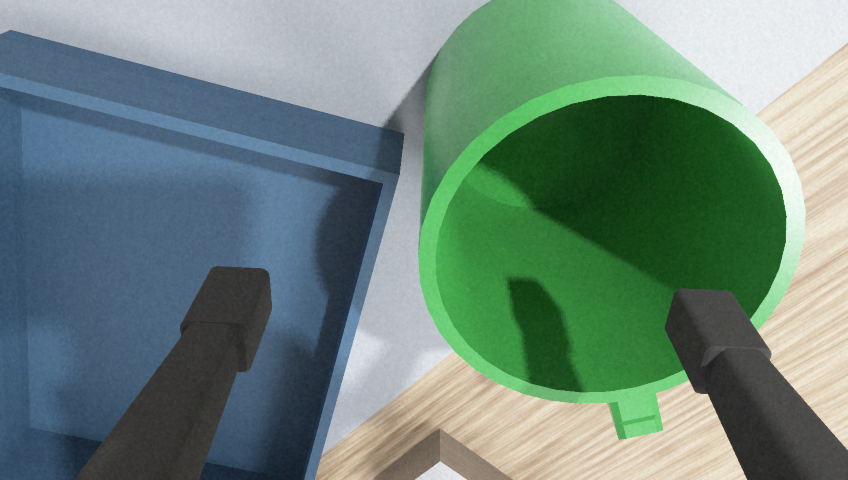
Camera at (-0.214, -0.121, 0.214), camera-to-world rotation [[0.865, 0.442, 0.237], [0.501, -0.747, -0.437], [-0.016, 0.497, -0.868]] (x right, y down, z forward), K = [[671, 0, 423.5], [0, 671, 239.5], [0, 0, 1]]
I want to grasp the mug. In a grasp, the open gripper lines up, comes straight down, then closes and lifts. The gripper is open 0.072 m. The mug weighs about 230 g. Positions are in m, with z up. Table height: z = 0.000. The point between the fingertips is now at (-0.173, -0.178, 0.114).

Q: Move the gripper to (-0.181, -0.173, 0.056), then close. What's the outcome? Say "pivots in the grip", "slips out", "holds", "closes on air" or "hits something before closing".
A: holds

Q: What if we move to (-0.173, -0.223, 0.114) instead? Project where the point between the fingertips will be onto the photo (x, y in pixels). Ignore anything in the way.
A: (357, 450)

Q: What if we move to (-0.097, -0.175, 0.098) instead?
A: (759, 394)

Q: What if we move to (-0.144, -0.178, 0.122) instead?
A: (607, 393)
